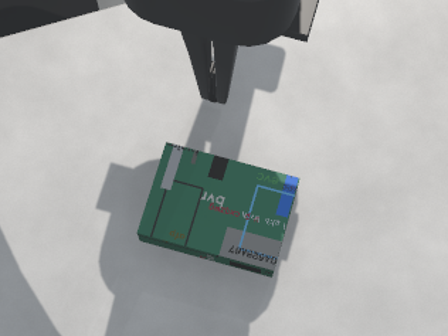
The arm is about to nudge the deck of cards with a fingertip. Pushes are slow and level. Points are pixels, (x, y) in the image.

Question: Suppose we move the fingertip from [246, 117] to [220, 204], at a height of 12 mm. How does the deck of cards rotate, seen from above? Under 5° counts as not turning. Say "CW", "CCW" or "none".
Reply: none
